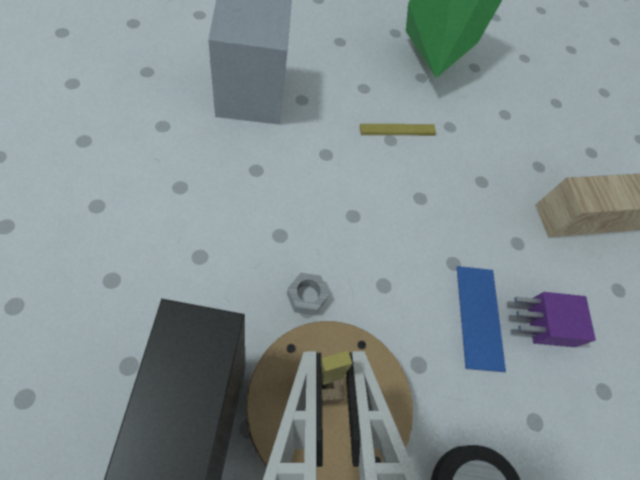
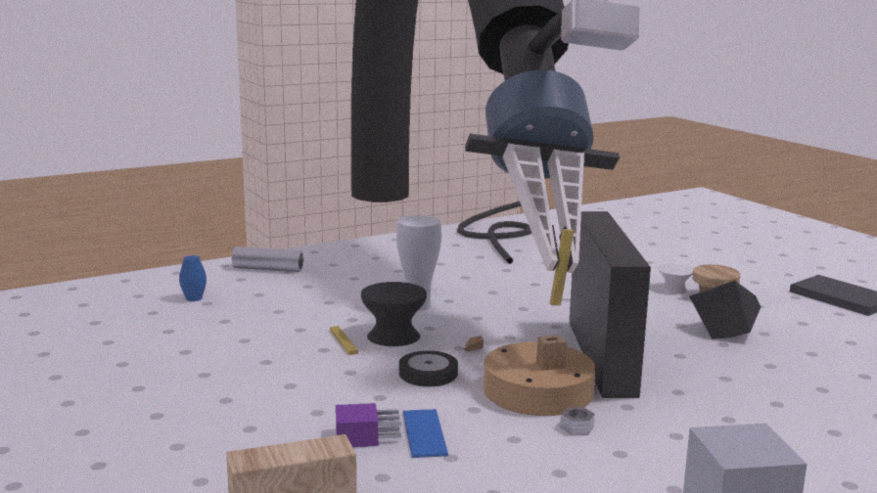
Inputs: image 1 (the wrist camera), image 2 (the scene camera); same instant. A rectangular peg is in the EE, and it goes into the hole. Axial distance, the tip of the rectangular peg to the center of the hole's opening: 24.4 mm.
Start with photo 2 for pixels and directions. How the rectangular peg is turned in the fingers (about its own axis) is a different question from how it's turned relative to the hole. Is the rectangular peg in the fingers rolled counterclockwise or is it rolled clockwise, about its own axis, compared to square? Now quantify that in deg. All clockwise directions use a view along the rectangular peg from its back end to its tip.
16 degrees counterclockwise

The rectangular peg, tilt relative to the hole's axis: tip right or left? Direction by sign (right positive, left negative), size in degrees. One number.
-7

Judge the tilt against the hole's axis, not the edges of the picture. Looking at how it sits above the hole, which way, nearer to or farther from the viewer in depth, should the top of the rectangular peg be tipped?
Toward the viewer

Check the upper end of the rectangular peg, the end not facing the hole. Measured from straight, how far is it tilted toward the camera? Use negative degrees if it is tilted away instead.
-7°

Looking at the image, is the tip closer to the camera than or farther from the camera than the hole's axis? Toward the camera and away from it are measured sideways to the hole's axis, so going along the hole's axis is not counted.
farther

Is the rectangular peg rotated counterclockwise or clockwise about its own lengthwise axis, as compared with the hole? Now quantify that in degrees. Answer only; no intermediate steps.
12 degrees counterclockwise
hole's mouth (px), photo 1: [324, 384]
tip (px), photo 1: [331, 377]
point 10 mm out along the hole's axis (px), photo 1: [328, 380]
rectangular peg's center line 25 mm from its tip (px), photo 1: [333, 370]
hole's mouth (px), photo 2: [552, 339]
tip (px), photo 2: [555, 304]
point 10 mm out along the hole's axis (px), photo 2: [552, 325]
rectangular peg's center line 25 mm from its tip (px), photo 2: [561, 269]
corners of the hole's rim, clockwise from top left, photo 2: [545, 338], [556, 337], [558, 339], [547, 340]
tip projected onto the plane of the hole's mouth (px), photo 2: [553, 338]
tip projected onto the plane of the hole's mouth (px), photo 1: [321, 386]

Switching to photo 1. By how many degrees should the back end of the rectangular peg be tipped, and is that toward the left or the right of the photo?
8°, toward the right.

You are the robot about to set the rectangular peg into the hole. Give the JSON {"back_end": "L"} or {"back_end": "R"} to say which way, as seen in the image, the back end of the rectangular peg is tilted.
{"back_end": "L"}
